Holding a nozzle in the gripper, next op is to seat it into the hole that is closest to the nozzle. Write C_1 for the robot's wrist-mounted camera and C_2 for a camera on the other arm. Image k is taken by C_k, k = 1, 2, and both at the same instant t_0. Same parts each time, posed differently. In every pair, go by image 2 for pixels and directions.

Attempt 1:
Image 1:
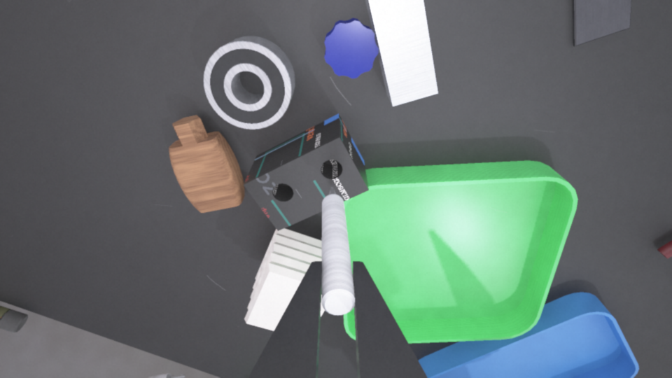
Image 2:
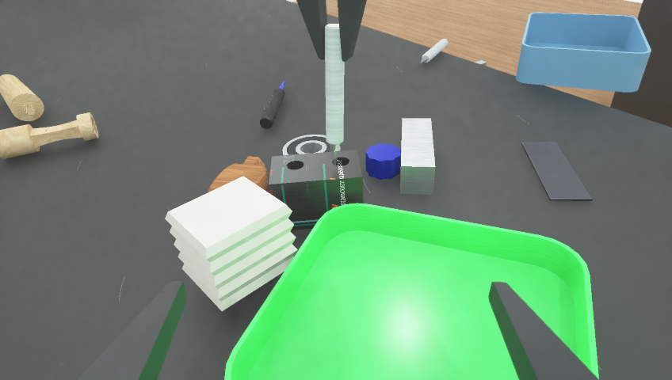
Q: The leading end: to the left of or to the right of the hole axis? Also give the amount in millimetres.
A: left, 4.1 mm

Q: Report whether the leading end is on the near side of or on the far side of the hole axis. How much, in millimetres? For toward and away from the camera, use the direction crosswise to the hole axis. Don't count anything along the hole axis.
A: near side, 9.0 mm
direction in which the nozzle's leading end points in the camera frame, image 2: [0.00, 0.86, 0.52]

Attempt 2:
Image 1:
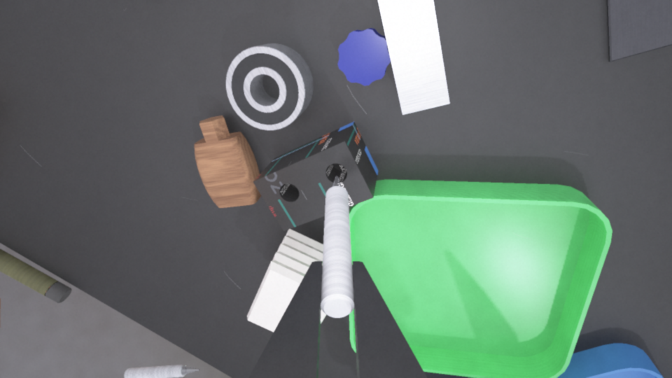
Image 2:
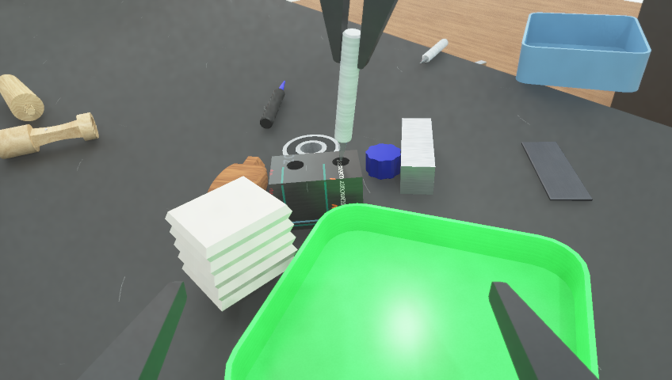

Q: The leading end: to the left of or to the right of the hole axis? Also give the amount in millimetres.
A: 0.0 mm

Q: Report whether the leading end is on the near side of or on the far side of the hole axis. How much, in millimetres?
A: near side, 1.4 mm
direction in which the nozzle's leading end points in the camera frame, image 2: [-0.07, 0.73, 0.68]

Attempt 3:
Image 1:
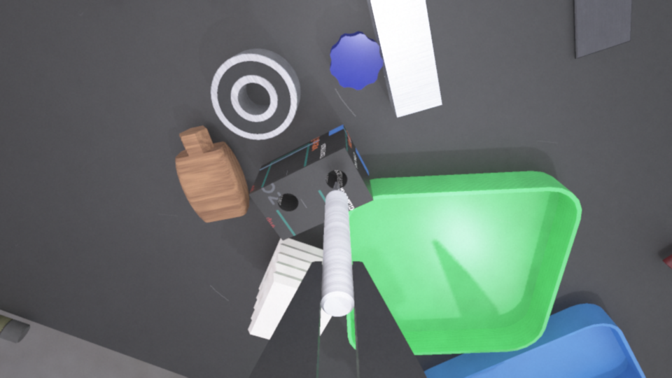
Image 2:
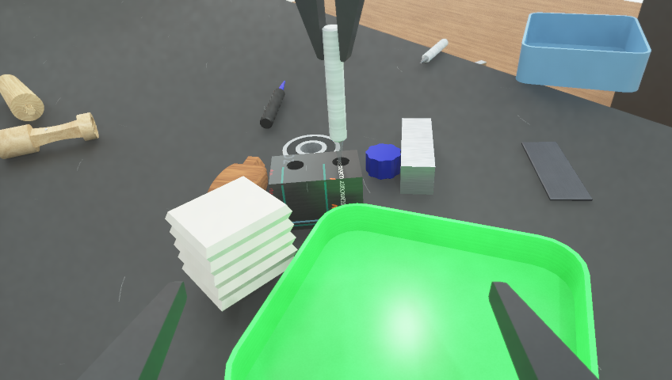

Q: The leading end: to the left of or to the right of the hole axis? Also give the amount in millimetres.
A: left, 0.8 mm

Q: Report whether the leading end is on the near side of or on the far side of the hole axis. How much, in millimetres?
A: near side, 1.5 mm
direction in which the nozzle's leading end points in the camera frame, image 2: [0.05, 0.82, 0.56]
